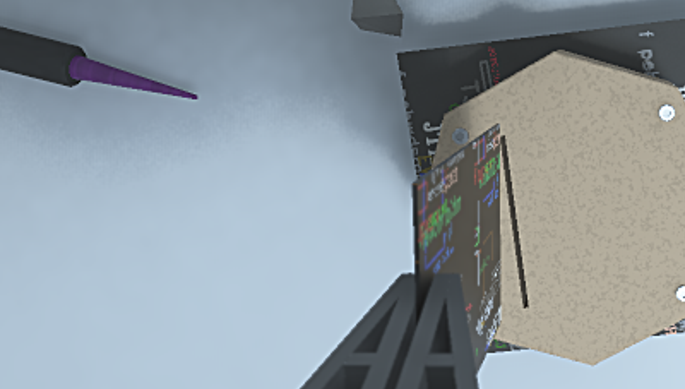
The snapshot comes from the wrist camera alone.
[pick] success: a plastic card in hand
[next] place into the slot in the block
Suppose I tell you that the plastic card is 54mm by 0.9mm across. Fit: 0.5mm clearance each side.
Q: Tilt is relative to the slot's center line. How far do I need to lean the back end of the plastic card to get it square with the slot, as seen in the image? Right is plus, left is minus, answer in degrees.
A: 2°
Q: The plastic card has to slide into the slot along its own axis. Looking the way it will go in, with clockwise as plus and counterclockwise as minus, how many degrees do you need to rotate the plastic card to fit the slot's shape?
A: -8°
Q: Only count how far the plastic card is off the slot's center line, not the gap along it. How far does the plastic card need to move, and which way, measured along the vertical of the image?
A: 7.7 mm toward the bottom
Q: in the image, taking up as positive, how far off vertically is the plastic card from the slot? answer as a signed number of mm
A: +7.7 mm
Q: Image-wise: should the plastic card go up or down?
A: Down
